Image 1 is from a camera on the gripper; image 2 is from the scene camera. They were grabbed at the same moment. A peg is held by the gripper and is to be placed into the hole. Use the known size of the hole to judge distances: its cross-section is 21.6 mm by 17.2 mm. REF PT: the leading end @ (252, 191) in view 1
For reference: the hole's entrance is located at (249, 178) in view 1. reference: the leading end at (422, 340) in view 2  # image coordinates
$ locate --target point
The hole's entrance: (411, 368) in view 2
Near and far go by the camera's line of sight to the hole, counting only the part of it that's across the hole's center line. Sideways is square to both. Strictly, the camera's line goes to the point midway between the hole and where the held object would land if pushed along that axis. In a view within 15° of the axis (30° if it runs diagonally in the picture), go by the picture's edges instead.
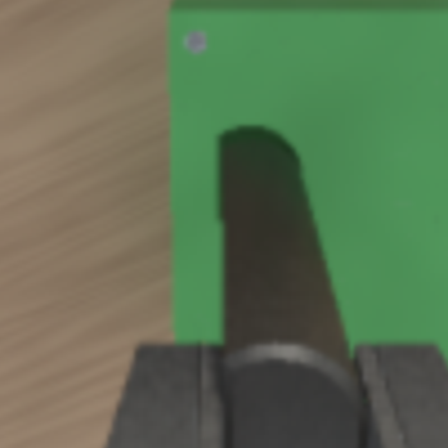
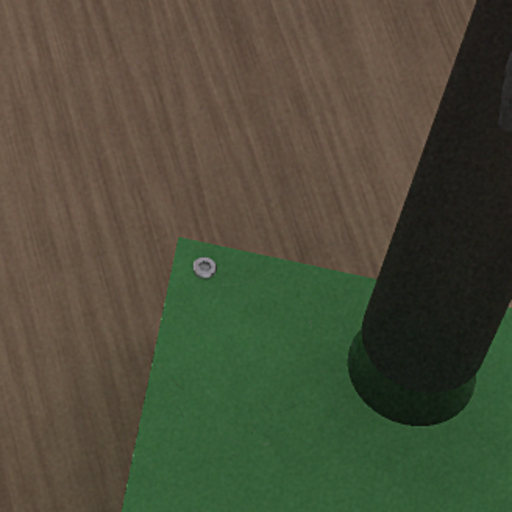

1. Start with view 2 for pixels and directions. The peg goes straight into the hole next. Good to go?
Yes. It's lined up and straight, so guide it straight in.
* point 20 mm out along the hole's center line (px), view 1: (251, 203)
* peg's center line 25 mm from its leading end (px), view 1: (255, 225)
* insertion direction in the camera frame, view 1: [0.00, -0.41, 0.91]
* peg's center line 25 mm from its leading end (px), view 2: (453, 264)
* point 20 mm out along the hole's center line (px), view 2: (435, 310)
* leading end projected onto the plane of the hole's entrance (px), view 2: (410, 370)
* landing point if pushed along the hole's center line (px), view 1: (251, 179)
